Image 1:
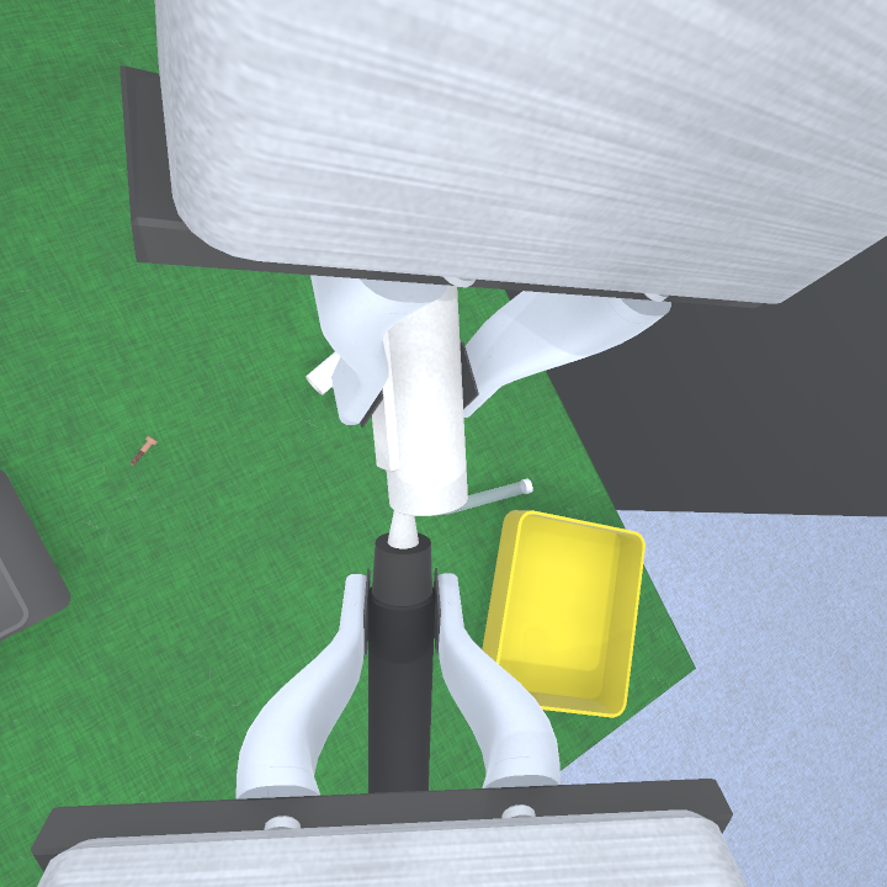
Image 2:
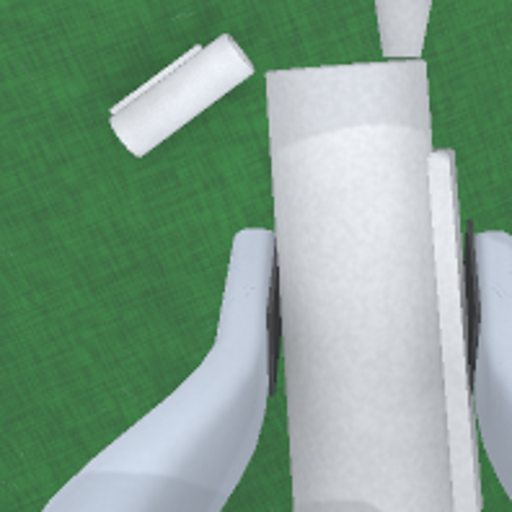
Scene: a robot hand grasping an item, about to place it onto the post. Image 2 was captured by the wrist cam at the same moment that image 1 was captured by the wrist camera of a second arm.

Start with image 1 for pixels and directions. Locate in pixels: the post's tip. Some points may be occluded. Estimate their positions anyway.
(403, 508)
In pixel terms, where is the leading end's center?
(428, 500)
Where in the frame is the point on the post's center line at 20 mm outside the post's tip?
(405, 424)
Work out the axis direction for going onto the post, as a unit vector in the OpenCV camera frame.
[-0.04, 0.97, 0.23]
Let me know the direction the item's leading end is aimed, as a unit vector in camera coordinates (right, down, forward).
[0.06, 0.96, 0.27]
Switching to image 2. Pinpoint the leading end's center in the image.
(346, 65)
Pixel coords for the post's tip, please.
(401, 57)
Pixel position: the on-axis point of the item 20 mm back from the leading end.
(358, 238)
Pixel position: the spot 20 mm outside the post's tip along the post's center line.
(397, 230)
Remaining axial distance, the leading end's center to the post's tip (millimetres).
1 mm
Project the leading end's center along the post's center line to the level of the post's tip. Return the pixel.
(346, 56)
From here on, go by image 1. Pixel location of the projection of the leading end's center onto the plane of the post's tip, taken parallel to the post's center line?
(428, 505)
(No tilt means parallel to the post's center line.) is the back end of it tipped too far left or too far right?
left
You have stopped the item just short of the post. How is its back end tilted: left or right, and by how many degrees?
Left, 6°
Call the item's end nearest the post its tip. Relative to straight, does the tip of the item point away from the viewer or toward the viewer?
away
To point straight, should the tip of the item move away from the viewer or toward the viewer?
toward
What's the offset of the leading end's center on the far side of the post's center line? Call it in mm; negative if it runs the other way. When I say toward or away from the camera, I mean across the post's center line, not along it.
3
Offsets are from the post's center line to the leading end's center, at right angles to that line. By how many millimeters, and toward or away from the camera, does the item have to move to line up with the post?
3 mm toward the camera.
